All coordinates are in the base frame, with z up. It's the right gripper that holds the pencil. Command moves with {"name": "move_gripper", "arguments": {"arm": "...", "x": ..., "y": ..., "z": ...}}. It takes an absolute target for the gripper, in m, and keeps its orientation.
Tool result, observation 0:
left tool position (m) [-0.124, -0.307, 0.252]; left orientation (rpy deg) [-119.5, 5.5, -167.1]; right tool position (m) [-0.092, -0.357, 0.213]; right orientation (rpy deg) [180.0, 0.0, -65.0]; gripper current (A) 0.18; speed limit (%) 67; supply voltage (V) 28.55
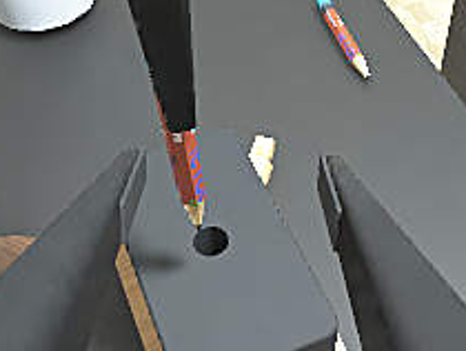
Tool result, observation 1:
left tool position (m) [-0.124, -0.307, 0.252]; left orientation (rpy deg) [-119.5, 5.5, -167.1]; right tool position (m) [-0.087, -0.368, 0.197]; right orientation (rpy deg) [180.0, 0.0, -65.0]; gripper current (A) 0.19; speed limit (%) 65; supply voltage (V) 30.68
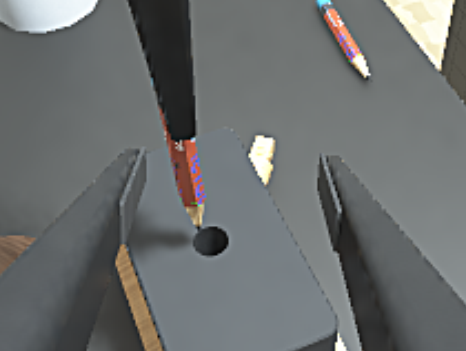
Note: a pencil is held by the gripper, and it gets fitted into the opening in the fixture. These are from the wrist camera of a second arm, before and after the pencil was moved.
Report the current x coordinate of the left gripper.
-0.124 m

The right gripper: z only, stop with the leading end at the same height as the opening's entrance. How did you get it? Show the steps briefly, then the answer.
Now at [-0.087, -0.368, 0.197]
Move by [0.000, 0.000, -0.008]
x: -0.087 + 0.000 = -0.087
y: -0.368 + 0.000 = -0.368
z: 0.197 - 0.008 = 0.189
Answer: {"name": "move_gripper", "arguments": {"arm": "right", "x": -0.087, "y": -0.368, "z": 0.189}}

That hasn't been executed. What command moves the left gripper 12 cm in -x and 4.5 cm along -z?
{"name": "move_gripper", "arguments": {"arm": "left", "x": -0.244, "y": -0.307, "z": 0.207}}
